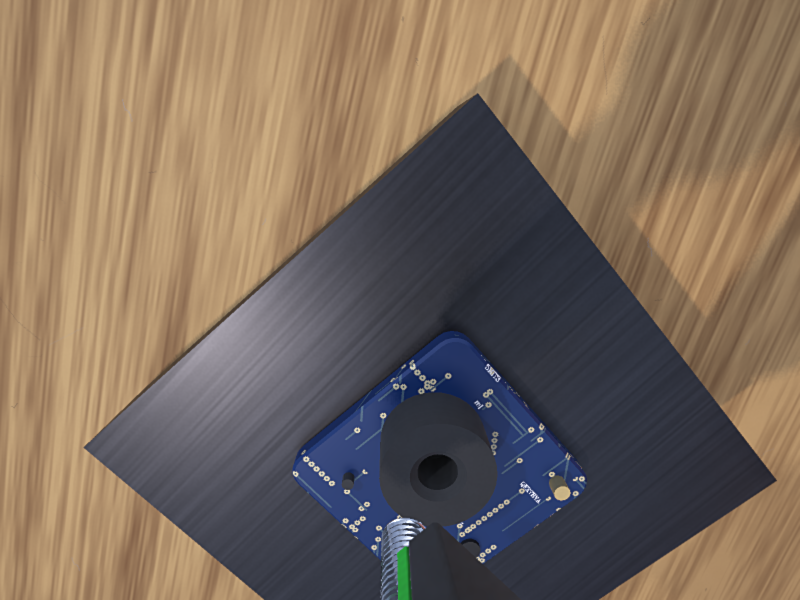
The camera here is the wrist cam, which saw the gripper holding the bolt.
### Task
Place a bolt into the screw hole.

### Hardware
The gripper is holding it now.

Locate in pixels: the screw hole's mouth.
[438, 476]

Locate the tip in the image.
[404, 535]

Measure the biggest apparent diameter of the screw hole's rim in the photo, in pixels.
41 px

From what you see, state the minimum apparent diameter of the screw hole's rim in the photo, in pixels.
36 px

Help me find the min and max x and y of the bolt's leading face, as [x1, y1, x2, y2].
[382, 516, 427, 554]

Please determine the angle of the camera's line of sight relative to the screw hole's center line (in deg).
34.6°

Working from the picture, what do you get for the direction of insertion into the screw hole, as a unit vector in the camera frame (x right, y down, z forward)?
[-0.02, -0.27, 0.96]

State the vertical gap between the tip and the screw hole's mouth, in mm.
29.4 mm

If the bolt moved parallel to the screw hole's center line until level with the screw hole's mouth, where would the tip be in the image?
[400, 443]

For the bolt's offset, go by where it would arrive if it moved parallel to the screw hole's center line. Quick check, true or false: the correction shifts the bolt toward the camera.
False

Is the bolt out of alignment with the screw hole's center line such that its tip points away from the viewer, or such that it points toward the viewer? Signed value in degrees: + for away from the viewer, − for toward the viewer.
0.0

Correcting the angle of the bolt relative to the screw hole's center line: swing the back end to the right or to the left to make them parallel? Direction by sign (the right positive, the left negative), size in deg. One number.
0.0

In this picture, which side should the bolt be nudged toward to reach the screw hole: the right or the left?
It should be nudged toward the right.

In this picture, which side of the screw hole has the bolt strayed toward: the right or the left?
It has strayed toward the left.
